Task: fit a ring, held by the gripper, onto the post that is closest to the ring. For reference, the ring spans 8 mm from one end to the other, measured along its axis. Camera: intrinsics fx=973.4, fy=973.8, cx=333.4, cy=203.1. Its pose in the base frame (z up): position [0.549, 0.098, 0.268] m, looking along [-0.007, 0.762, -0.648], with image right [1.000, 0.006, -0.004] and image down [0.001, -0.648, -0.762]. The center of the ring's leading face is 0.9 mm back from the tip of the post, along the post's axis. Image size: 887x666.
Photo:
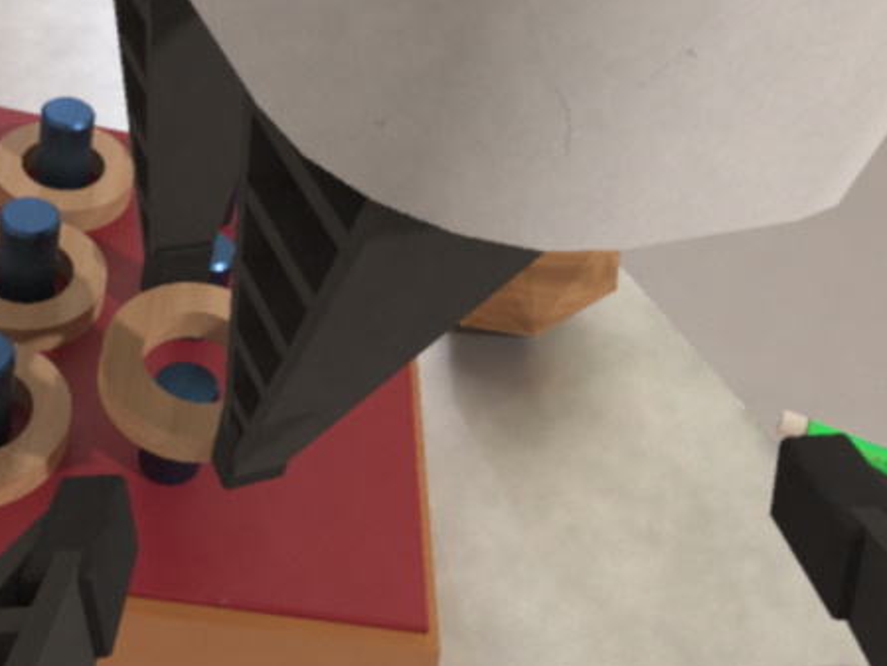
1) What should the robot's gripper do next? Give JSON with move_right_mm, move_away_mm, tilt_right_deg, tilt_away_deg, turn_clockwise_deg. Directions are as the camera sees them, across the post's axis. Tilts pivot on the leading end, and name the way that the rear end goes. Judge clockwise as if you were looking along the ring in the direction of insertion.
{"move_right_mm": -0.8, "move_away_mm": -0.5, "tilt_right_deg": -1, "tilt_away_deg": 2, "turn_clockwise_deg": 0}
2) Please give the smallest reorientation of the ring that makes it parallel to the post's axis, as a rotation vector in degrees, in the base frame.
[-2, -1, 1]
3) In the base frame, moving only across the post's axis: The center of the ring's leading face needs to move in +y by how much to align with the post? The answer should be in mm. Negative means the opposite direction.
-0.5
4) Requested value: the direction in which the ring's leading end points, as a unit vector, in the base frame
[-0.26, 0.04, -0.96]
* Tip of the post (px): [187, 385]
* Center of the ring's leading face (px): [192, 380]
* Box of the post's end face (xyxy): [157, 362, 216, 409]
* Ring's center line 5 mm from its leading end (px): [197, 364]
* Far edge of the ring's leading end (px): [209, 311]
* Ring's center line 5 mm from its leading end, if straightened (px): [196, 363]
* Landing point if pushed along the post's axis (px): [192, 383]
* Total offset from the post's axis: 1.0 mm
